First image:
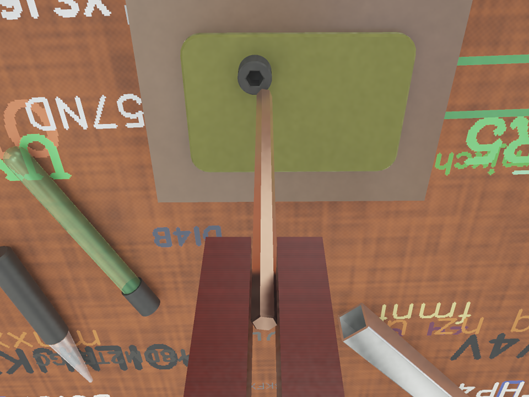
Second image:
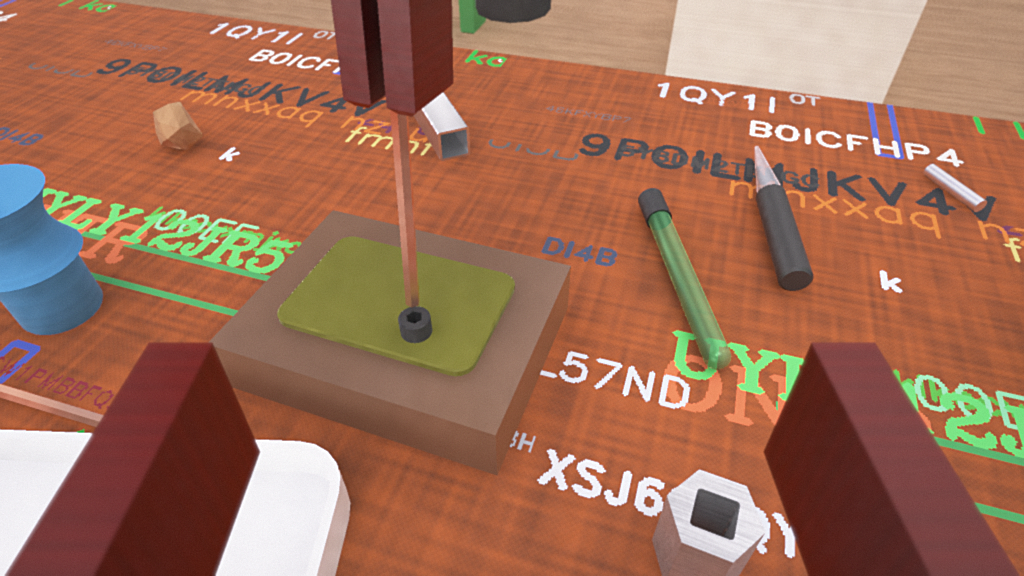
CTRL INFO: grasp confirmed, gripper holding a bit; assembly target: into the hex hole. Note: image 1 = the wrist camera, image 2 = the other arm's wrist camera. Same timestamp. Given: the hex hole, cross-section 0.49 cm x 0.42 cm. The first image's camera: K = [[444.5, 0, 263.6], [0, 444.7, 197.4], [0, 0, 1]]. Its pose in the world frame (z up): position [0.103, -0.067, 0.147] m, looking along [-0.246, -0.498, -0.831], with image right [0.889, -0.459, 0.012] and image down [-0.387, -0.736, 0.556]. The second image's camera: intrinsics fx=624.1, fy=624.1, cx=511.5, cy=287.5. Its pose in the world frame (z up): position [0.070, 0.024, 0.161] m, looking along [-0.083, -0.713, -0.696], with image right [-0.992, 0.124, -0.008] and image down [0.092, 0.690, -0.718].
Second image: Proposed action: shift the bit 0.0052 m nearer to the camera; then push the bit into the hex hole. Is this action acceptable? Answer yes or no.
No. Swing the bit's back end 4° to the left and 5° nearer to the camera, pivoting on its leading end. Roll it 11° anticlockwise, as seen from its back end. Then make that move, and slide it straight in.
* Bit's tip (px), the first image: [264, 95]
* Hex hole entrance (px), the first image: [254, 78]
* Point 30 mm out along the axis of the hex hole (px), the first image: [253, 125]
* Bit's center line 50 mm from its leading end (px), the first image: [264, 220]
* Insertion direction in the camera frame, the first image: [-0.01, -0.56, 0.83]
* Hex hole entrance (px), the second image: [414, 316]
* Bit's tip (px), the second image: [412, 303]
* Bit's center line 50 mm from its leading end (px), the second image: [401, 145]
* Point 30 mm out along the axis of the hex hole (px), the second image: [400, 235]
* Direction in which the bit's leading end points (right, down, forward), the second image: [-0.04, 0.79, 0.62]
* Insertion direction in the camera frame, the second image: [0.01, 0.72, 0.70]
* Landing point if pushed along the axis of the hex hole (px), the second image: [413, 304]
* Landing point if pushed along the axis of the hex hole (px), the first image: [264, 94]
